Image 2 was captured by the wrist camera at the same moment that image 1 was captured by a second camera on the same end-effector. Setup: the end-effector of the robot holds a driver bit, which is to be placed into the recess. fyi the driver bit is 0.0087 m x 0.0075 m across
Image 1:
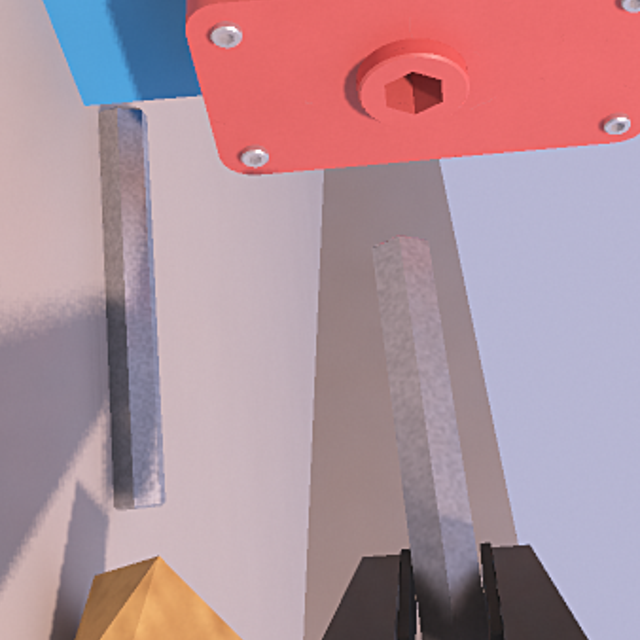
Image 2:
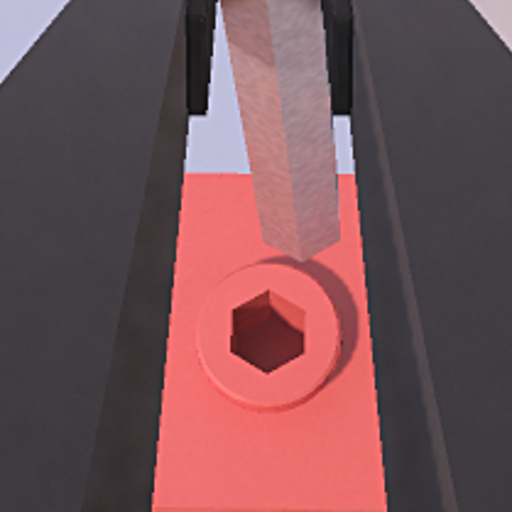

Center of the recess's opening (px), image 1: (414, 93)
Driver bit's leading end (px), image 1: (400, 249)
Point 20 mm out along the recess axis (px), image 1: (426, 206)
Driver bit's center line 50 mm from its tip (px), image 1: (454, 631)
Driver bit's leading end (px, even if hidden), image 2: (301, 223)
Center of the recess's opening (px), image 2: (268, 331)
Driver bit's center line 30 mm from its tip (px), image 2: (282, 71)
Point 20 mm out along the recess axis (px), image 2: (261, 271)
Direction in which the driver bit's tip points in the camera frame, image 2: [0.07, 0.57, 0.82]
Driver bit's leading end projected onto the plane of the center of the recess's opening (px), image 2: (304, 299)
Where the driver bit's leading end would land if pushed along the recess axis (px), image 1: (387, 112)

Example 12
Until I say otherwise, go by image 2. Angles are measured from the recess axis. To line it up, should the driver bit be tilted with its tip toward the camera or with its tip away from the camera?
Tilt it 4° with its tip away from the camera.

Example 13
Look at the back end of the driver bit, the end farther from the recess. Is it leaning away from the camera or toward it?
Away

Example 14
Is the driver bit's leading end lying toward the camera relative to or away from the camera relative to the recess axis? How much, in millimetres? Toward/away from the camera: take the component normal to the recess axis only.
Away, 3.3 mm

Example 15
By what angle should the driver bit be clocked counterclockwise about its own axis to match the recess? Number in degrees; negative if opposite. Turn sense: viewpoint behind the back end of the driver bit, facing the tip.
-1

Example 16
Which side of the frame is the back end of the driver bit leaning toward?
Left

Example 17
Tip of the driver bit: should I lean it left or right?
Left.

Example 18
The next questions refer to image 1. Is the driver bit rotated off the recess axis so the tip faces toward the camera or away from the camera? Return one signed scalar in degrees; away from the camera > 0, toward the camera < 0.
-4

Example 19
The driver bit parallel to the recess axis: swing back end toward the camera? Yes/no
Yes

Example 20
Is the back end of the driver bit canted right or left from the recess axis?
Right

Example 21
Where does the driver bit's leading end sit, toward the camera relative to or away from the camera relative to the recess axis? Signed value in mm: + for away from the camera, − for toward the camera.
+3.6
